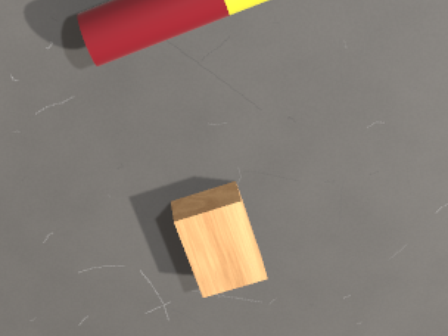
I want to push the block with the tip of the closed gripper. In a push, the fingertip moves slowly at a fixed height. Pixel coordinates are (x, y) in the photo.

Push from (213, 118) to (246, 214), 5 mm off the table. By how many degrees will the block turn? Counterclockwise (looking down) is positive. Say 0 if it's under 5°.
-24
